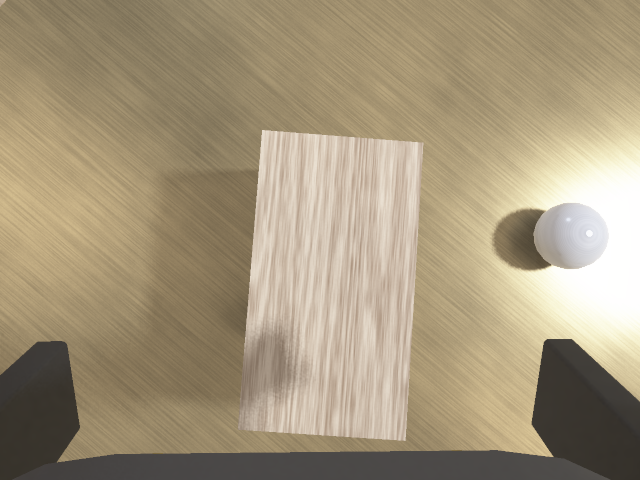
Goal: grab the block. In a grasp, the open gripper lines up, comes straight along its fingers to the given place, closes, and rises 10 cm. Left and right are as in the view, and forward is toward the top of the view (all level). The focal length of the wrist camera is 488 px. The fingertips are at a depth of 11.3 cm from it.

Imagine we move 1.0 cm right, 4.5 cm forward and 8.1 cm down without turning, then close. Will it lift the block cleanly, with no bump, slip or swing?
Yes.

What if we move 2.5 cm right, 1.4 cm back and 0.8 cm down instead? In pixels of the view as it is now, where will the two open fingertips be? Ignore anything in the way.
[194, 432] and [621, 428]

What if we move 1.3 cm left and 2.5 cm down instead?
[70, 363] and [447, 361]
